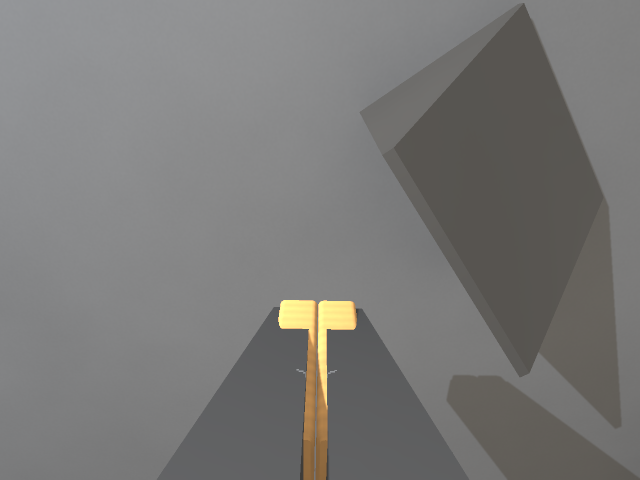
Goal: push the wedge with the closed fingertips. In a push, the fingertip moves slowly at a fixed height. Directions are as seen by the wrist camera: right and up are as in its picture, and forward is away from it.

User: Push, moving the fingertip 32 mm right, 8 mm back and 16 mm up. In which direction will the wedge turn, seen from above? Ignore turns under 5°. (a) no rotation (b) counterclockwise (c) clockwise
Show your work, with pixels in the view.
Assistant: The push goes from [317, 321] to [497, 238].
In the view, it goes mostly right.
The center of mass is at [481, 185]. Projected to the push's height, it's at [527, 226].
The push's line passes through the center of mass.
Pushing right, through the center of mass, slides it with almost no turn.
Answer: a

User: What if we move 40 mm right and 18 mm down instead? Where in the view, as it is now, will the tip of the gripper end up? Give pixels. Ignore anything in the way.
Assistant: [519, 410]
